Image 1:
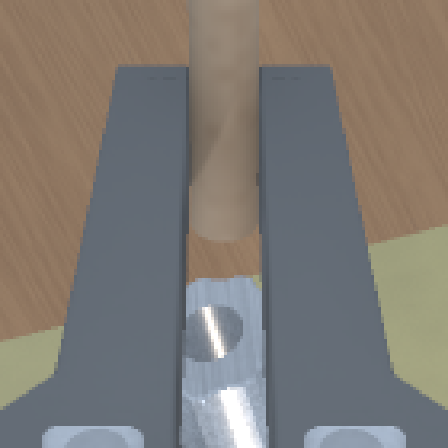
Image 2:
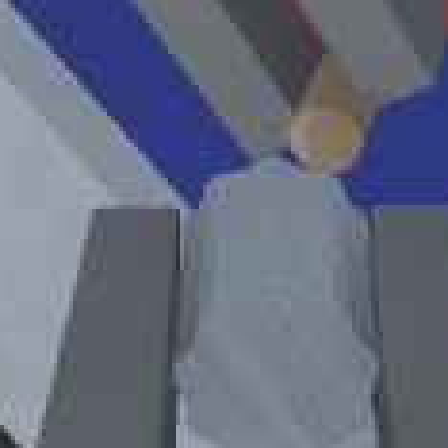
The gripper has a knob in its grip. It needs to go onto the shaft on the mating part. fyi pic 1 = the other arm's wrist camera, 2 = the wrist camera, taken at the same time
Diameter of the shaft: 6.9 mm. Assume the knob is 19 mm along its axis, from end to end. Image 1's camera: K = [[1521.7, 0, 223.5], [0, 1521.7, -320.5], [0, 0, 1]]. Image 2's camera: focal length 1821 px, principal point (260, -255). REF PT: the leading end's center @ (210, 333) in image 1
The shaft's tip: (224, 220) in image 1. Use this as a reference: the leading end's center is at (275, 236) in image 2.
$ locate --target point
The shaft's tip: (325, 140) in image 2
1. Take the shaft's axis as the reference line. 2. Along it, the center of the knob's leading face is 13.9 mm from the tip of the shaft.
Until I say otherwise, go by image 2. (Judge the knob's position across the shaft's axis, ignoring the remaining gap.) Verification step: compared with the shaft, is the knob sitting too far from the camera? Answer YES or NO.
YES
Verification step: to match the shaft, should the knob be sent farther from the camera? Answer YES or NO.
NO
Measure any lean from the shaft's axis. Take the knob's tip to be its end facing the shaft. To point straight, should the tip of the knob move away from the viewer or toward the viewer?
toward
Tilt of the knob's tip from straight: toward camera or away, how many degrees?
Away, 6°
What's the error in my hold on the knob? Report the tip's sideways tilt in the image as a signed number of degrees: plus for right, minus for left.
-14°
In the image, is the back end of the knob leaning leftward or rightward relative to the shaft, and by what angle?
Rightward, 14°
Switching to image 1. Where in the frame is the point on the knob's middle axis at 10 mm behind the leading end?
(232, 400)
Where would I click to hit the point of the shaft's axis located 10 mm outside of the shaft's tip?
(225, 304)
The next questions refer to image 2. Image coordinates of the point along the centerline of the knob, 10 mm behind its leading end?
(276, 309)
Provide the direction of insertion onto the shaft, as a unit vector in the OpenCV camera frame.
[0.26, -0.33, 0.91]
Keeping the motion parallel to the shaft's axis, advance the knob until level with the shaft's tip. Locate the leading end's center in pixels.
(313, 150)
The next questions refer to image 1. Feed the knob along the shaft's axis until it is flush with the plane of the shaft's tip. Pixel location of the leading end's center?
(209, 217)
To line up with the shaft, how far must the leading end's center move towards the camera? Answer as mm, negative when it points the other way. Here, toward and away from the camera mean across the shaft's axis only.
0
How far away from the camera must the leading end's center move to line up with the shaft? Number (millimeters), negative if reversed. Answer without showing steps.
0
